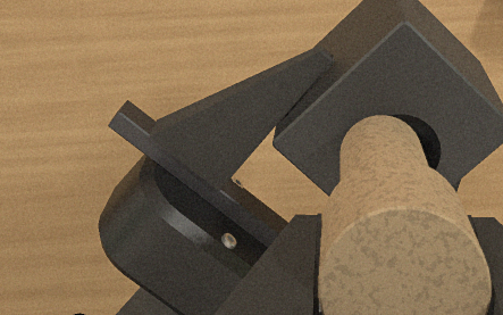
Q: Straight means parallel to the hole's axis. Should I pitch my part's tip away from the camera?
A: No.

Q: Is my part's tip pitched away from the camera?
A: Yes.

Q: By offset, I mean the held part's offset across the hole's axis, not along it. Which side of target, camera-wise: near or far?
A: Near.

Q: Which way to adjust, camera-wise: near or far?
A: Far.

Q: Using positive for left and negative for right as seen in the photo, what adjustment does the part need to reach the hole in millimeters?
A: -5.6 mm

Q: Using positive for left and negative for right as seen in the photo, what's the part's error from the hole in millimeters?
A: +5.6 mm
